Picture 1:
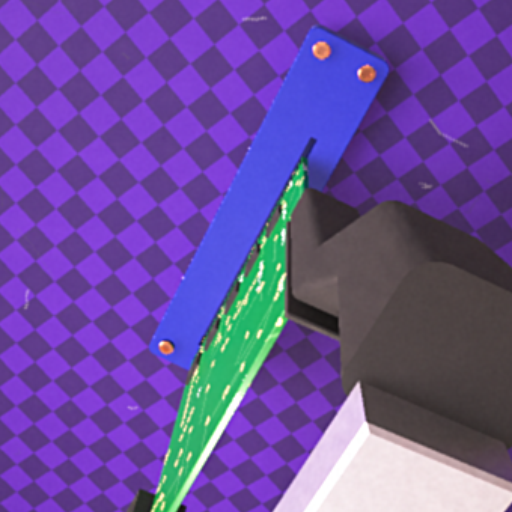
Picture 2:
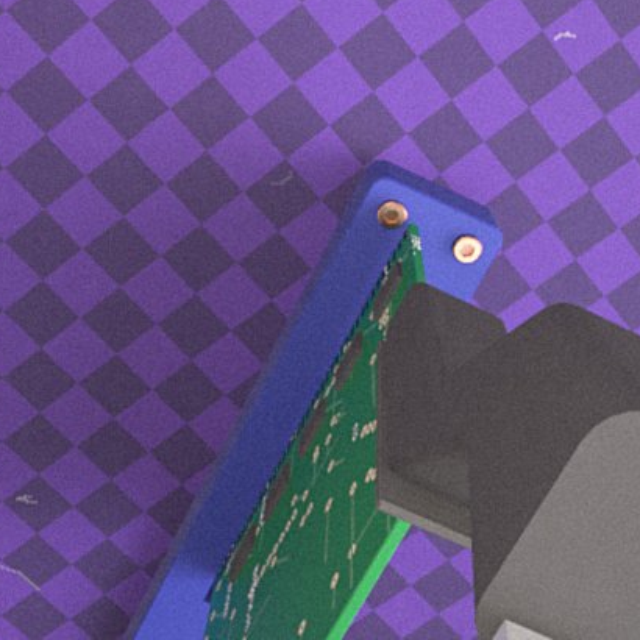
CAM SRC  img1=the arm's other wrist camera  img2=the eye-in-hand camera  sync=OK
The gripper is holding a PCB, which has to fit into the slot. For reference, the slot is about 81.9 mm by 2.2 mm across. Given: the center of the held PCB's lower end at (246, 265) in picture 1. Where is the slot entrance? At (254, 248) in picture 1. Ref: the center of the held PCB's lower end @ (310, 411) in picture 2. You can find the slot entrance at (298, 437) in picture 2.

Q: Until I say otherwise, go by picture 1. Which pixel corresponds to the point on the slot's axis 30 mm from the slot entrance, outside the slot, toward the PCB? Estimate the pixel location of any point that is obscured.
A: (240, 299)

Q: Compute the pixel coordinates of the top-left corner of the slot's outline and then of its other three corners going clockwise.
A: (308, 140), (315, 143), (205, 344), (199, 342)

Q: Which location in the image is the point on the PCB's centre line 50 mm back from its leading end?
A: (228, 370)

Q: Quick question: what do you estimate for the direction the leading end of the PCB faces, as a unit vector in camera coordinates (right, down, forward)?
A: [0.02, -0.28, 0.96]

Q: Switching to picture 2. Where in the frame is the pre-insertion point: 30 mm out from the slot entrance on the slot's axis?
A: (295, 544)

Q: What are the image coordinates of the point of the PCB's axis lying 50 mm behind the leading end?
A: (292, 606)

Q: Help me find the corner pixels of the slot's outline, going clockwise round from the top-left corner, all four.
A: (390, 254), (402, 259), (215, 599), (205, 596)

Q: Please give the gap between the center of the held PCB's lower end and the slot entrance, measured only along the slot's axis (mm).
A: 0.6 mm

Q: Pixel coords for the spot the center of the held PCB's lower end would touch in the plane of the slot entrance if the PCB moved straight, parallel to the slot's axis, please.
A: (310, 409)

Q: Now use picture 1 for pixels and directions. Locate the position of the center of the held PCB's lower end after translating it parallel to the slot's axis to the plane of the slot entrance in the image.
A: (246, 264)

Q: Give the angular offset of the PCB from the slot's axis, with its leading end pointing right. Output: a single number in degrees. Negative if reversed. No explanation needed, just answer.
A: -3

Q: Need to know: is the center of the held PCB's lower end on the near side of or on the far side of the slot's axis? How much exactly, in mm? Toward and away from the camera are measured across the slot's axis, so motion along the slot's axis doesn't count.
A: Far side, 6.1 mm

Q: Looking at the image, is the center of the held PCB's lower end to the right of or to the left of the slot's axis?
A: Left
